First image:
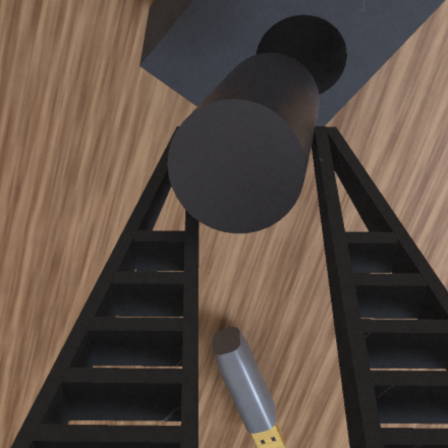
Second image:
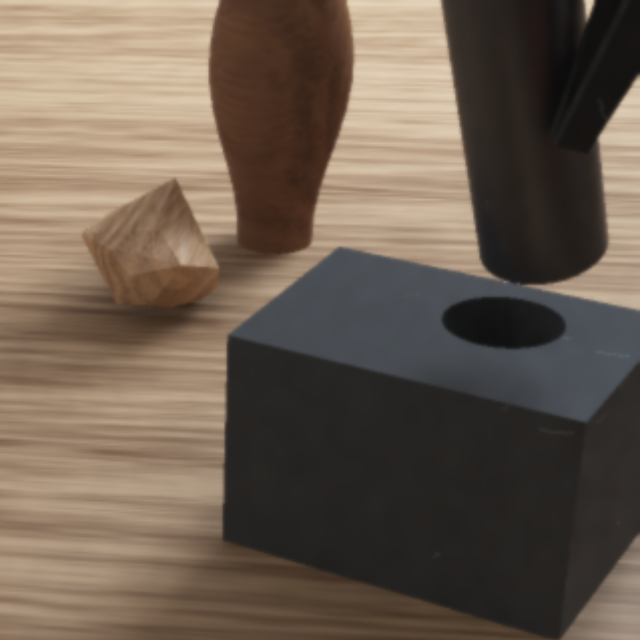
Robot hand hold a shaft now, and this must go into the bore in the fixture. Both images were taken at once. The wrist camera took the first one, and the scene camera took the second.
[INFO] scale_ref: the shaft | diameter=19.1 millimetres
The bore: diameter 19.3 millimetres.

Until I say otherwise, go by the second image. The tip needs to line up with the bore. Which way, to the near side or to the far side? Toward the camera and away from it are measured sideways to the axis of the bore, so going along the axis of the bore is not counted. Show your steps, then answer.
The second image: tip at (543, 245), bore at (503, 322)
The first image: tip at (270, 100), bore at (301, 57)
Let g be the gap along the axis, d the offset away from the second image's camera, and s the offset to the right in the second image
s ≈ 4.8 mm
In the second image it looks 11.9 mm out along the axis: 0.91 g + 0.42 d = 11.9
In the first image it looks -8.1 mm across the axis (right is positive): 0.8 d - 0.6 s = -8.1
Solving: g = 16.1 mm, d = -6.5 mm
So: Far side
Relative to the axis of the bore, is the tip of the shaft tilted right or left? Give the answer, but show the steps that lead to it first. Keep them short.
Tip at (543, 245)
30 mm back along its center line: (522, 77)
If it were straight, that would be at (564, 53)
The difference has a component of 39.5 px left
At about 7.21 px/mm, that's 39.5 / 7.21 = 5.5 mm
Its back end leans asin(5.5 / 30) = 11° that way, so its tip points right
So: Right
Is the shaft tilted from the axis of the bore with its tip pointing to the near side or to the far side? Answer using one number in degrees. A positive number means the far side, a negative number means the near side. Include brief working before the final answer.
If it were straight, the shaft would be seen about 67° from end-on
It's seen about 53° from end-on
Its back end leans 67 - 53 = 14° to the near side, so its tip points to the far side
So: 14
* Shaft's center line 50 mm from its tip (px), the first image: (236, 165)
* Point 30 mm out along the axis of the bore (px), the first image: (319, 121)
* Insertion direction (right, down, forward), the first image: [0.02, -0.42, 0.91]
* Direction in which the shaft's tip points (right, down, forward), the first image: [0.19, -0.17, 0.97]
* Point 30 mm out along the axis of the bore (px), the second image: (521, 142)
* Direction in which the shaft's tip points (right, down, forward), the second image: [0.27, 0.72, 0.64]
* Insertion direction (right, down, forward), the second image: [0.03, 0.87, 0.50]
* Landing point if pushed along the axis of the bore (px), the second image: (533, 342)
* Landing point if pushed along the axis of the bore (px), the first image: (264, 68)
